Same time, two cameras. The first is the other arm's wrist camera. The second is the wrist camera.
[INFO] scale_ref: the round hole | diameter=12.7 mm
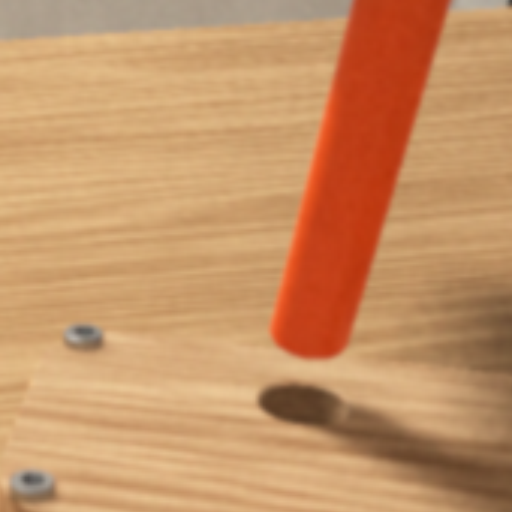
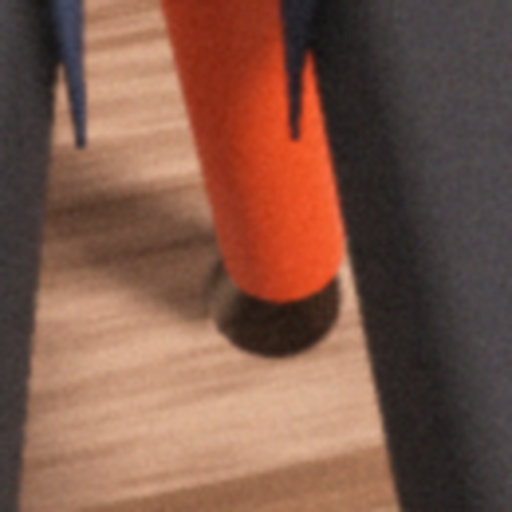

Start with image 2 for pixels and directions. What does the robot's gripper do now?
Tilt the gripped cylinder's tail end 9° right and 13° towards the camera, pivoting on its lower end. Shift the gripped cylinder 0.7 mm towards the camera. Then slide it straight in.
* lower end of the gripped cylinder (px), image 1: (309, 333)
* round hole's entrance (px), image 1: (304, 402)
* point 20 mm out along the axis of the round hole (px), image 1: (326, 269)
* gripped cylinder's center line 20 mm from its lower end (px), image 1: (342, 213)
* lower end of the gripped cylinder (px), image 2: (283, 250)
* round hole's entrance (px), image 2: (273, 294)
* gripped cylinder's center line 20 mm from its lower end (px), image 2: (255, 118)
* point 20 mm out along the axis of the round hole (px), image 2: (278, 220)
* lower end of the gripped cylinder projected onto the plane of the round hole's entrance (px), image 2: (280, 288)
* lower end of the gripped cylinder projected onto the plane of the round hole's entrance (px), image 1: (298, 403)
